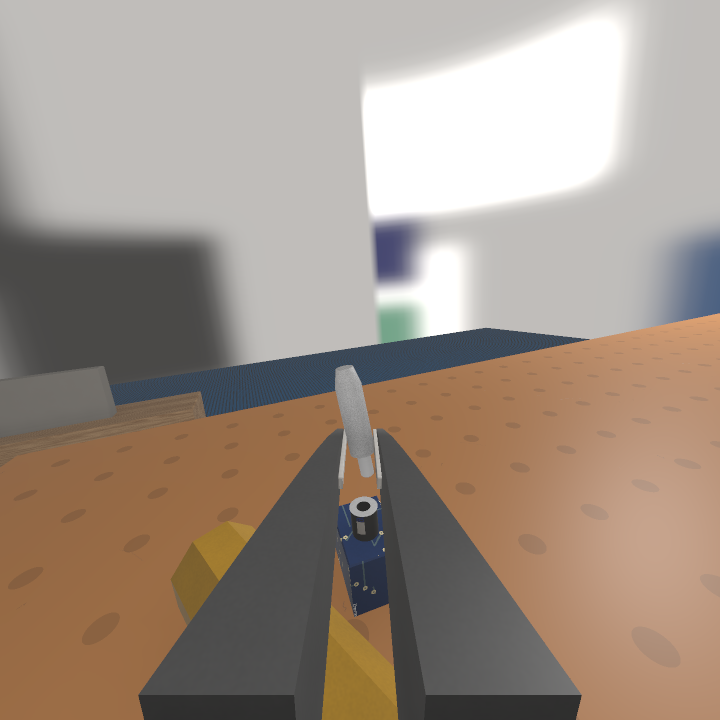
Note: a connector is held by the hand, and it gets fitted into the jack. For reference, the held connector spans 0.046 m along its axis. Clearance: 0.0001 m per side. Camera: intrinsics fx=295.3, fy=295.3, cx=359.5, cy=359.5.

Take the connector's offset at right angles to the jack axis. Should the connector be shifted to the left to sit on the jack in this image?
Yes
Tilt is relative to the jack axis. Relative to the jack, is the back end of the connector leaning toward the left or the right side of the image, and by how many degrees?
Toward the left side, 7 degrees
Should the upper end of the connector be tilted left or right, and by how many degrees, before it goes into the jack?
Right, 7 degrees
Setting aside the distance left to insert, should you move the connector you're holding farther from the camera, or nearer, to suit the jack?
Nearer
